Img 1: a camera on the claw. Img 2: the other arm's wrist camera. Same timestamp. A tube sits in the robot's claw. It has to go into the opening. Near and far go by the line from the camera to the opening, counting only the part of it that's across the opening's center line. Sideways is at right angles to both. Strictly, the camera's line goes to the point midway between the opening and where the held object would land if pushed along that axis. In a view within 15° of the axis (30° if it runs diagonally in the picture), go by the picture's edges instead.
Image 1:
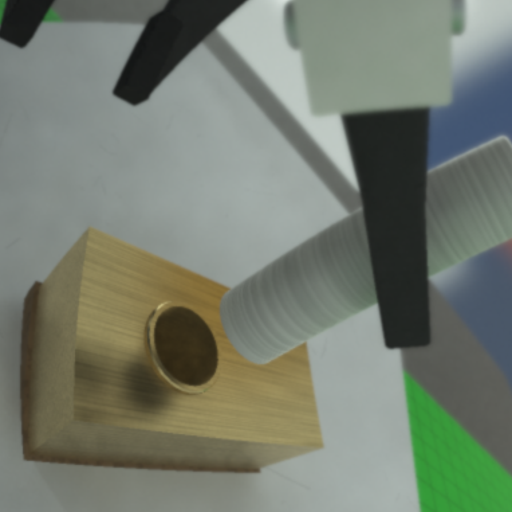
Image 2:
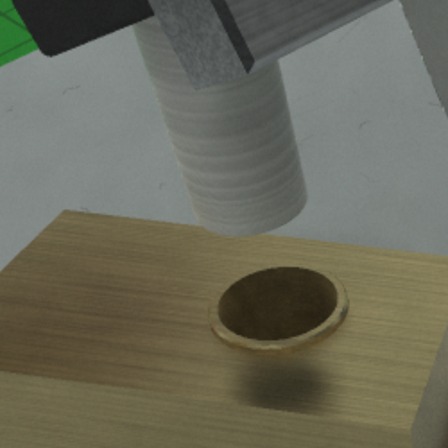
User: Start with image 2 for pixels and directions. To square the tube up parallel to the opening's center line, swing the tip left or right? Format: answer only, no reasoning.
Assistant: Left
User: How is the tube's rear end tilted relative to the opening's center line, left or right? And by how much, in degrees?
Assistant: Left, 4°
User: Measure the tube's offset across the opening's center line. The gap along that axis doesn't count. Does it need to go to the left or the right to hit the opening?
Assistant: right
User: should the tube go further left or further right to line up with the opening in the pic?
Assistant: further right
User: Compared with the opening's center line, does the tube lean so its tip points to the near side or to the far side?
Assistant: Far side
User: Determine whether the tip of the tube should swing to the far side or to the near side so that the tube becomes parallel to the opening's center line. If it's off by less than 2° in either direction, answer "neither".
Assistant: Near side
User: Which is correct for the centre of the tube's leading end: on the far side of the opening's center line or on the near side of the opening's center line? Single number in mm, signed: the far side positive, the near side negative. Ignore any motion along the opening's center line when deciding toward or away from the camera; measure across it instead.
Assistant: 3.1
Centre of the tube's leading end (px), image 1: x=248, y=326
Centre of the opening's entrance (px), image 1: x=187, y=345
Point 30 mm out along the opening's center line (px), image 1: x=280, y=291
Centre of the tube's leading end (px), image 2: x=251, y=201
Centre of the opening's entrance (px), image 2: x=278, y=301
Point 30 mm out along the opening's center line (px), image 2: x=250, y=143
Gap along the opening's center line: 18.3 mm
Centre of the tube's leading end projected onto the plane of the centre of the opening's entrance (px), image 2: x=268, y=292
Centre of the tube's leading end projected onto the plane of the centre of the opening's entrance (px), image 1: x=196, y=356
